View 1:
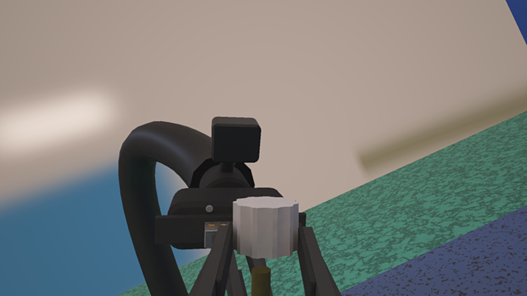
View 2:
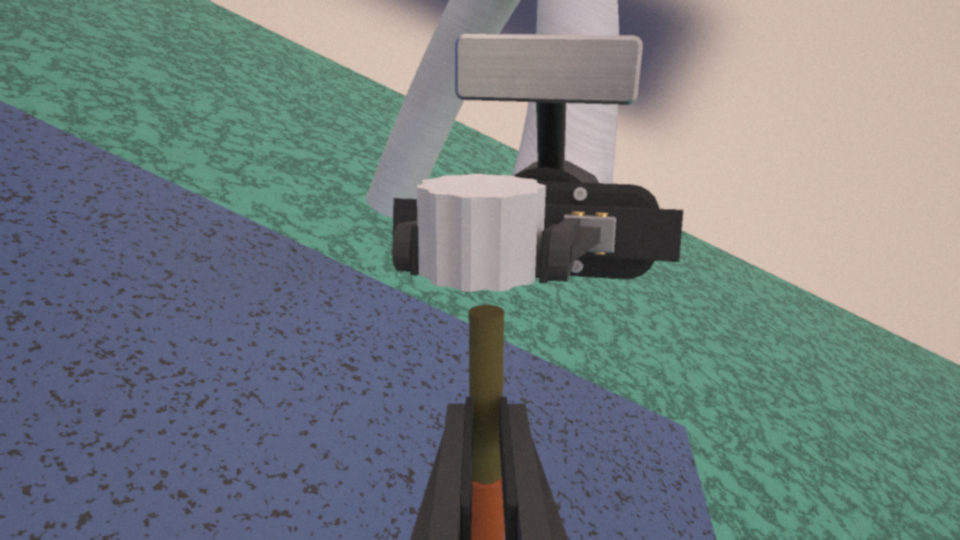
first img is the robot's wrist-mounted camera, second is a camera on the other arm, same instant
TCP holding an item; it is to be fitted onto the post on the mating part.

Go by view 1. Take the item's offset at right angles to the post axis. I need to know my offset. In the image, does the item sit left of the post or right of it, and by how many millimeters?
Right of it, 1.4 mm
